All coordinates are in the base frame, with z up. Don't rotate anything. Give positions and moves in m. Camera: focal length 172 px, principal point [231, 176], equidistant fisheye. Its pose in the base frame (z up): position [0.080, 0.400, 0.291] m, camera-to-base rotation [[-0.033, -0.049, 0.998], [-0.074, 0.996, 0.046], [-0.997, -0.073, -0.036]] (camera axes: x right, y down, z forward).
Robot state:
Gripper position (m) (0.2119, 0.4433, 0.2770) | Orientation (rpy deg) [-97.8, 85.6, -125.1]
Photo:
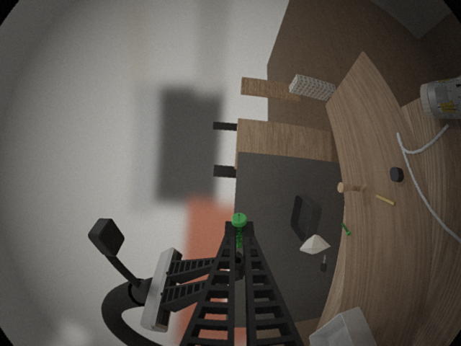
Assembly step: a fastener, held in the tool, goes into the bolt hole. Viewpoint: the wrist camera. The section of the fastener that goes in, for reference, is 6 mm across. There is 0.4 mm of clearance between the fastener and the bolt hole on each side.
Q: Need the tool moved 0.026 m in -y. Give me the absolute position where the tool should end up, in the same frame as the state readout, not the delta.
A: (0.2119, 0.4173, 0.2770)
